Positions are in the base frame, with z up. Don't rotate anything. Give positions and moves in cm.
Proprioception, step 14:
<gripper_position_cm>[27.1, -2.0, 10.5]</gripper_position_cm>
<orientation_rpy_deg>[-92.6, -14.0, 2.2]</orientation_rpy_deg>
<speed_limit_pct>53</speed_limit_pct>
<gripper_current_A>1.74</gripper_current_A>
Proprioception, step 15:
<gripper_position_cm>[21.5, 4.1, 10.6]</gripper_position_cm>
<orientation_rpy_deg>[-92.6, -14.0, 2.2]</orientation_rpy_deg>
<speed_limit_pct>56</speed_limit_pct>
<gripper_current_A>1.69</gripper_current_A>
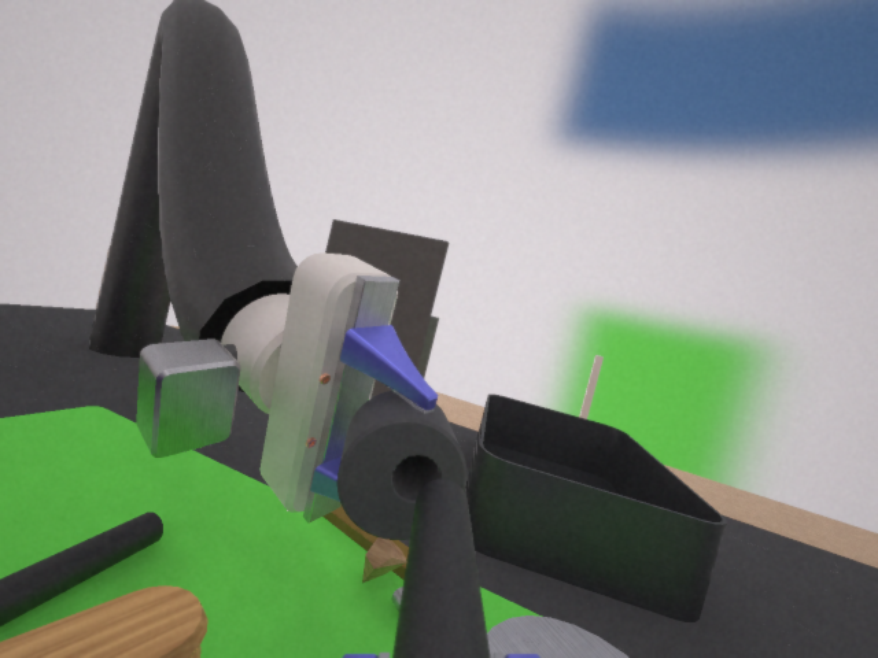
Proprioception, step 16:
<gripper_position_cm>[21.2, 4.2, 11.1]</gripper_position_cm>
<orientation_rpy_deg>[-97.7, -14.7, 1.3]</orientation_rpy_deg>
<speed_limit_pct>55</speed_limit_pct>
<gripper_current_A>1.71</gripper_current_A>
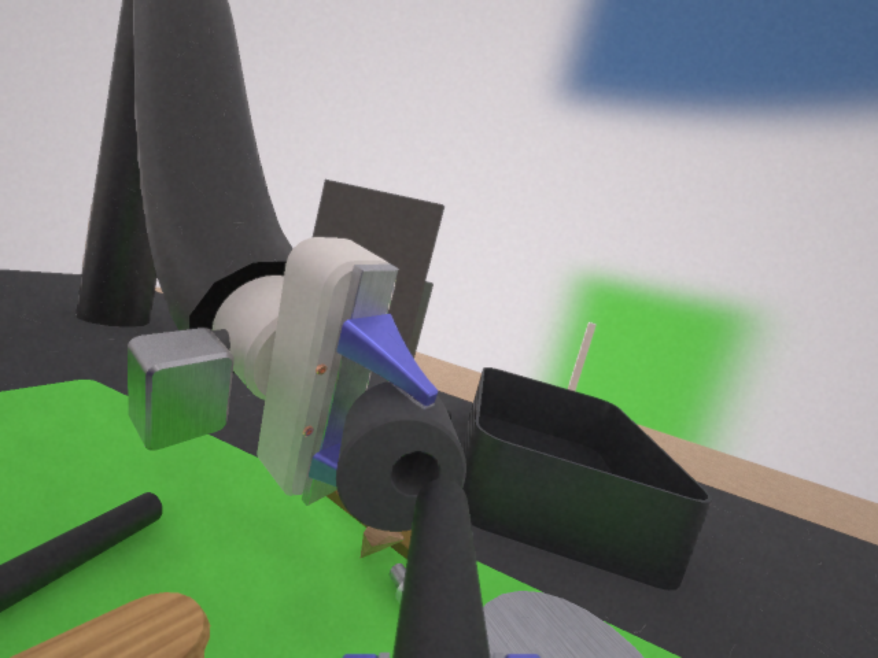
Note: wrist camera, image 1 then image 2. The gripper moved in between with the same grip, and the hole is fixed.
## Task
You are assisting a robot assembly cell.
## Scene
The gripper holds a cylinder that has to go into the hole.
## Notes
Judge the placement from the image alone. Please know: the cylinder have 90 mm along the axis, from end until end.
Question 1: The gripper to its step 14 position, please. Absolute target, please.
[27.1, -2.0, 10.5]
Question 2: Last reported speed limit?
55%
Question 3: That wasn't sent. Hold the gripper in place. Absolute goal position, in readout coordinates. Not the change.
[21.2, 4.2, 11.1]
